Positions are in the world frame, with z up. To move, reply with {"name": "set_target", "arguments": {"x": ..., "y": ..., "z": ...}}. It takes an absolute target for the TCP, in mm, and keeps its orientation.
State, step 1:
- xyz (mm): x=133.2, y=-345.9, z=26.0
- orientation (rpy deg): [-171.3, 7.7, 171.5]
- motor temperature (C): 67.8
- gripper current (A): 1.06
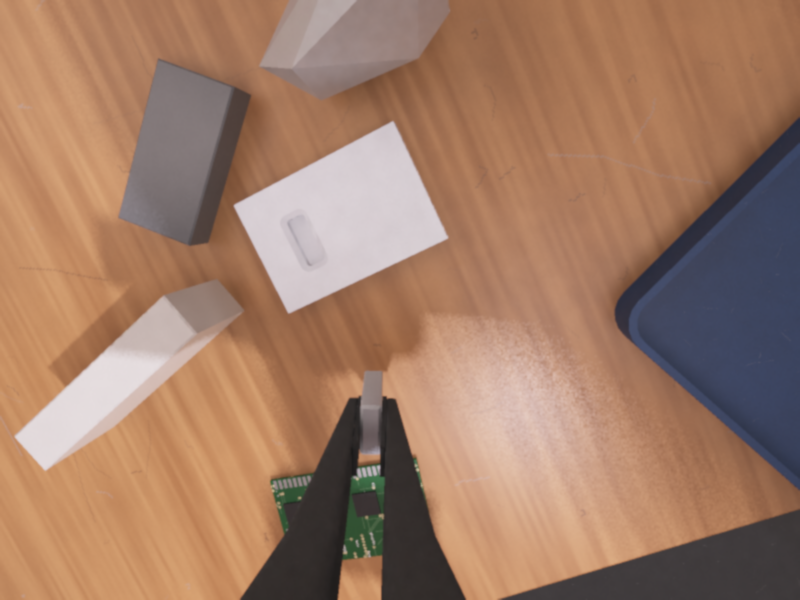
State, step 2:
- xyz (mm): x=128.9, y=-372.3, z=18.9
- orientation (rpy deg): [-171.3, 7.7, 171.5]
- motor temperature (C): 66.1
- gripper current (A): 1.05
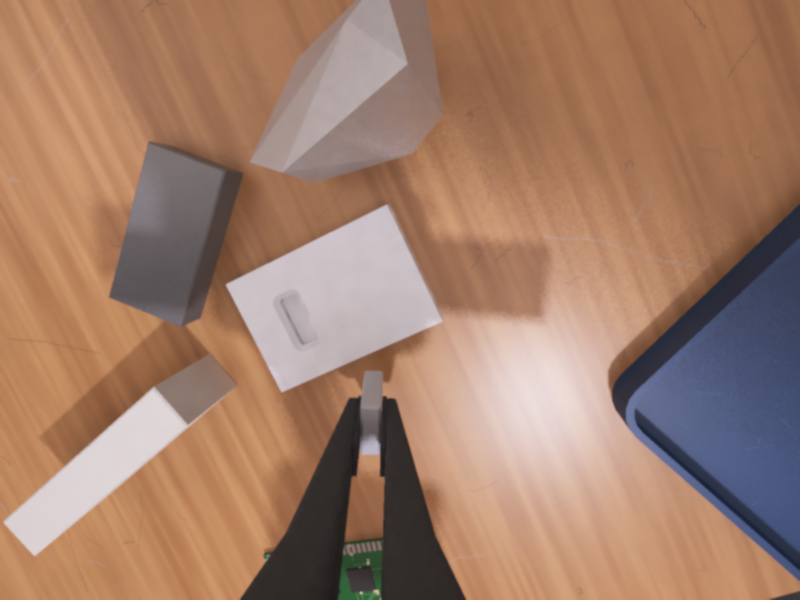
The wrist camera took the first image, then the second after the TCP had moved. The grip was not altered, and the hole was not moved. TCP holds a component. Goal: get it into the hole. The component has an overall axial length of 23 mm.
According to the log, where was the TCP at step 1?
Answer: x=133.2, y=-345.9, z=26.0
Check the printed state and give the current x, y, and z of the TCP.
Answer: x=128.9, y=-372.3, z=18.9
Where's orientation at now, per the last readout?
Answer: [-171.3, 7.7, 171.5]
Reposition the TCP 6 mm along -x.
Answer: {"name": "set_target", "arguments": {"x": 122.9, "y": -372.3, "z": 18.9}}
